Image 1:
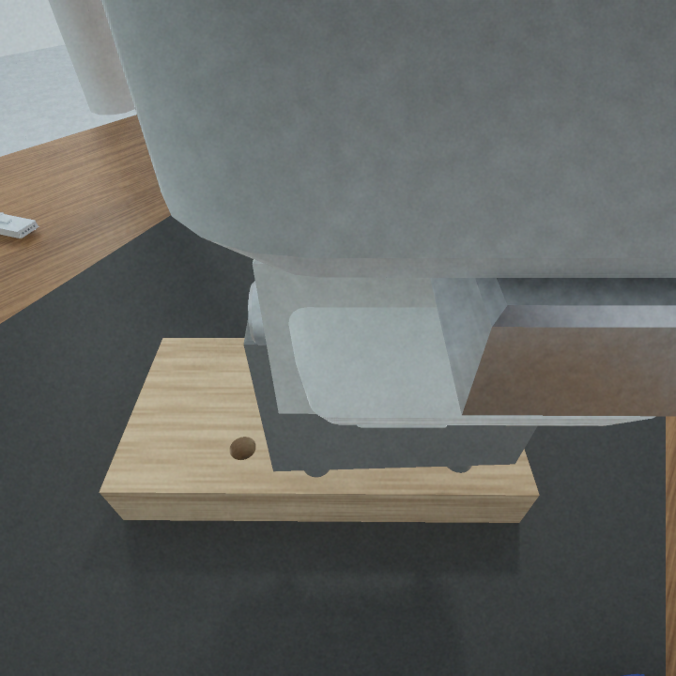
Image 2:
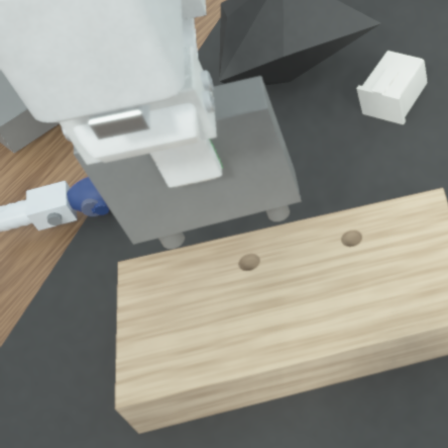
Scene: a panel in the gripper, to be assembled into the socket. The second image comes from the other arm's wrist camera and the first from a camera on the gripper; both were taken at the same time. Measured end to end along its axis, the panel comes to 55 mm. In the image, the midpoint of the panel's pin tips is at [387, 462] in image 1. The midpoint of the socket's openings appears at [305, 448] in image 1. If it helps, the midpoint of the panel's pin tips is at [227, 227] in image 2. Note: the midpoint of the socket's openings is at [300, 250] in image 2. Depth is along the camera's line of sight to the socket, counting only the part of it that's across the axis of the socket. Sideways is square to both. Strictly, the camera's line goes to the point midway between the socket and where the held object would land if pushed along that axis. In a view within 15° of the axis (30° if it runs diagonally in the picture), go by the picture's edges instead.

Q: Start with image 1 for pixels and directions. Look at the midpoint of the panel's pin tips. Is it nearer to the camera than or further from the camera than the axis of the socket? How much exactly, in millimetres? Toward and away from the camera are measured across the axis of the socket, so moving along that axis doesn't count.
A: Nearer, 9.6 mm
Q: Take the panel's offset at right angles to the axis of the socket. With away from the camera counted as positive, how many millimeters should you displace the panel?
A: 9.6 mm
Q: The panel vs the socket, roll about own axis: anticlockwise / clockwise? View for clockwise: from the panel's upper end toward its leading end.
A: Anticlockwise
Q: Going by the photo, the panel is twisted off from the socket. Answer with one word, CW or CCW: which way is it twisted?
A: CCW
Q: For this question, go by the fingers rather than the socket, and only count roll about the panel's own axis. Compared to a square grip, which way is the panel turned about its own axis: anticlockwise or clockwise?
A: Anticlockwise
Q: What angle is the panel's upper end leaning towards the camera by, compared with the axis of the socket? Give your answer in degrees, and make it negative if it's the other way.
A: 0.4
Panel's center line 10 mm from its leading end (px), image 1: [390, 443]
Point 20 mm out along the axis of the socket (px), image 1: [300, 409]
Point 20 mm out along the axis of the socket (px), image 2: [287, 215]
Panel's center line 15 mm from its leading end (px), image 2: [213, 200]
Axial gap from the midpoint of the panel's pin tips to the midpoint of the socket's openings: 9.7 mm
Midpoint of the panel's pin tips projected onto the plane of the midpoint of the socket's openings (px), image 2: [235, 244]
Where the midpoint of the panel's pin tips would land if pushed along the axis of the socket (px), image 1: [384, 480]
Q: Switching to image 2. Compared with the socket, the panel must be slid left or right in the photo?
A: Right
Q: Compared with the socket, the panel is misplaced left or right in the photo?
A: Left
